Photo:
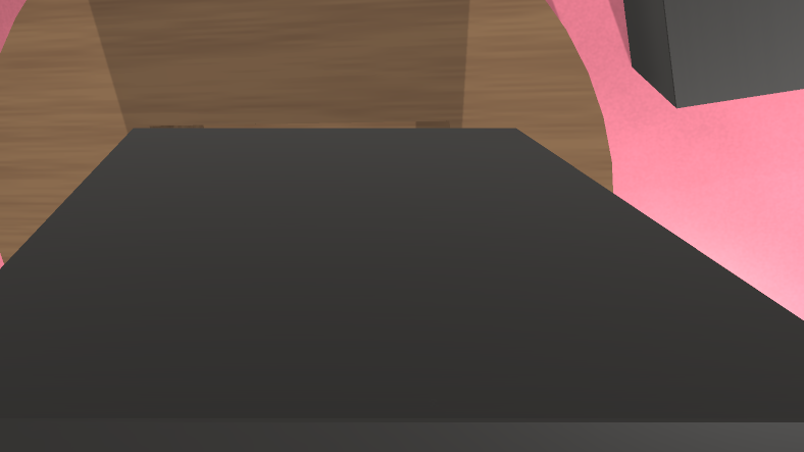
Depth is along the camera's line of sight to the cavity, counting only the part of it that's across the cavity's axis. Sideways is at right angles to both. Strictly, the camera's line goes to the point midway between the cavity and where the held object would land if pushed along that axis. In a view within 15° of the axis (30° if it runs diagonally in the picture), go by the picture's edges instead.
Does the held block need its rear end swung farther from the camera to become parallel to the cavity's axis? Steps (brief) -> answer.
Leading end at (323, 267)
30 mm back along its center line: (334, 352)
If it were straight, that would be at (277, 357)
The difference has a component of 30.4 px closer to the camera
At about 7.08 px/mm, that's 30.4 / 7.08 = 4.3 mm
Its rear end leans asin(4.3 / 30) = 8° that way, so its leading end points farther from the camera
=> yes
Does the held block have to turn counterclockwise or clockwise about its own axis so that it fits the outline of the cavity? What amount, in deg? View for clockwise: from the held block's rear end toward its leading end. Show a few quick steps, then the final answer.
Across its leading end, its midline runs from (138, 267) to (507, 267)
Matched to the cavity, that would run from (139, 278) to (507, 256)
So it's rolled about 4° clockwise
=> 4 degrees counterclockwise
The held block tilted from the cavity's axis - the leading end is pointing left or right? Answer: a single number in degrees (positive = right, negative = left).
-11
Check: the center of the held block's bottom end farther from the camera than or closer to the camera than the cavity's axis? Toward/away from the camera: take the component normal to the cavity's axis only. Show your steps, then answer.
Leading end at (323, 267), cavity at (300, 236)
Gap along the axis ≈ 33.6 mm
Pushed straight in, it lands at (355, 203)
Its miss has a component of 56.4 px closer to the camera
Scale that way ≈ 4.66 px/mm
Offset = 56.4 / 4.66 = 12.1 mm
=> closer
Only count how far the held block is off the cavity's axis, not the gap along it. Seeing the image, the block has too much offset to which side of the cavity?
The right
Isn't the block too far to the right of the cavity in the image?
Yes
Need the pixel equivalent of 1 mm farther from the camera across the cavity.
4.5
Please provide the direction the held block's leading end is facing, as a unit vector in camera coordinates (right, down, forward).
[0.00, -0.22, 0.98]
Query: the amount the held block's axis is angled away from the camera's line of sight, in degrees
20
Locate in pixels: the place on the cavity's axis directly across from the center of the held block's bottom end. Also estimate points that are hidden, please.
(255, 306)
